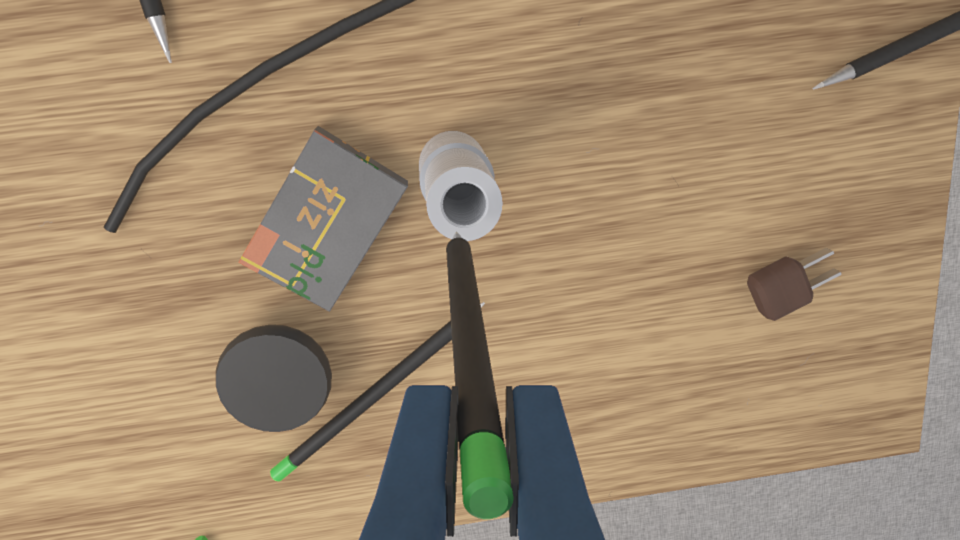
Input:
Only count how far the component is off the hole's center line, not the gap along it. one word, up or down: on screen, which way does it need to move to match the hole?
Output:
up
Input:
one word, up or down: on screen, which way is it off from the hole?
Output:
down
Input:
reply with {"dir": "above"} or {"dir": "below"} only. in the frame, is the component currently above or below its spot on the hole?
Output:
{"dir": "below"}
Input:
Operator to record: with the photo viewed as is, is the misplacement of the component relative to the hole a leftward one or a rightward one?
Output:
Leftward
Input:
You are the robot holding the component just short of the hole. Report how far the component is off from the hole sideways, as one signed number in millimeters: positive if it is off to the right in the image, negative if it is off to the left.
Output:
-3.5 mm
